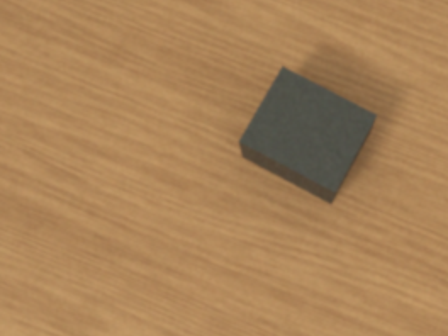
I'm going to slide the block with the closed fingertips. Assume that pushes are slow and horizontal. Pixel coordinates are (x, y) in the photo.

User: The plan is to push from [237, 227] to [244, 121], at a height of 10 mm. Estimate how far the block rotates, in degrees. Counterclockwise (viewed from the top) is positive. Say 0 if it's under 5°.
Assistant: -29
